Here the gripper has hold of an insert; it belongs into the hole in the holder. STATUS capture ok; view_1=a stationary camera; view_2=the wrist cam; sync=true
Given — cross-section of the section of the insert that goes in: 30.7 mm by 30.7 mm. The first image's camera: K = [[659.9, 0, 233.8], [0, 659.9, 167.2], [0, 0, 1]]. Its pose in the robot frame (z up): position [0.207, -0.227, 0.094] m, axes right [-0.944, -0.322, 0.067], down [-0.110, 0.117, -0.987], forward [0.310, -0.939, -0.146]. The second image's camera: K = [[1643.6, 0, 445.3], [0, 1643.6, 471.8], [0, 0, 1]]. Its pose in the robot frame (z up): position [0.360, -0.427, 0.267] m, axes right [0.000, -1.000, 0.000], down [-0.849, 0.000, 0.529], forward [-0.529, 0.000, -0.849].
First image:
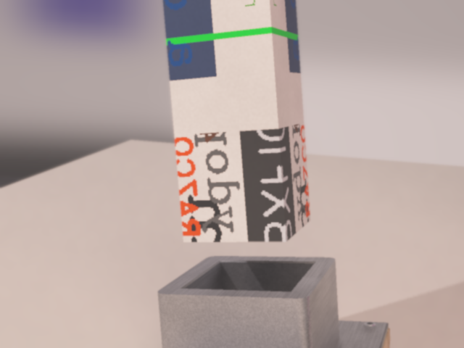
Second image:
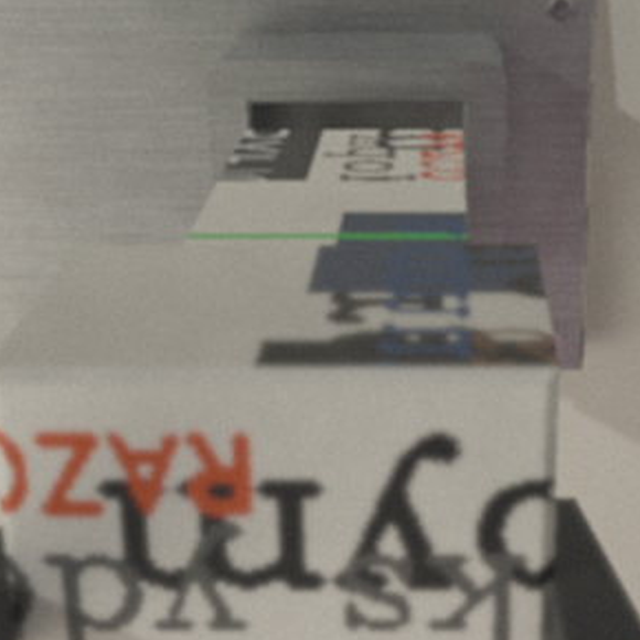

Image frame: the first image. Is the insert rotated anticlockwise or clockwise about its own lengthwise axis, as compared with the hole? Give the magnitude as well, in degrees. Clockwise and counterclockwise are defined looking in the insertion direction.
0.0 degrees
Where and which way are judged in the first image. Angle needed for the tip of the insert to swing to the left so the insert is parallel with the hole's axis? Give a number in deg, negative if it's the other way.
0.5
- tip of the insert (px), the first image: (250, 230)
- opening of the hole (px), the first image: (251, 274)
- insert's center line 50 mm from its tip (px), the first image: (237, 64)
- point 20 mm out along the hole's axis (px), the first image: (247, 209)
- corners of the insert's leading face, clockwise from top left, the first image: (183, 242), (219, 221), (310, 220), (286, 241)
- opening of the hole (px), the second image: (359, 209)
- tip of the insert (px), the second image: (356, 235)
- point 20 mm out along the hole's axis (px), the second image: (352, 245)
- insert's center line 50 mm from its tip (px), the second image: (334, 347)
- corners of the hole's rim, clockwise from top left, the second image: (249, 104), (464, 104), (463, 309), (259, 309)
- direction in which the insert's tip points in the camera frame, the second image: [0.00, -0.39, 0.92]
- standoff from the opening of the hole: 13 mm
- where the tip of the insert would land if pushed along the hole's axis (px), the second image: (360, 212)
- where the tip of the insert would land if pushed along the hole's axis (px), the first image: (252, 274)
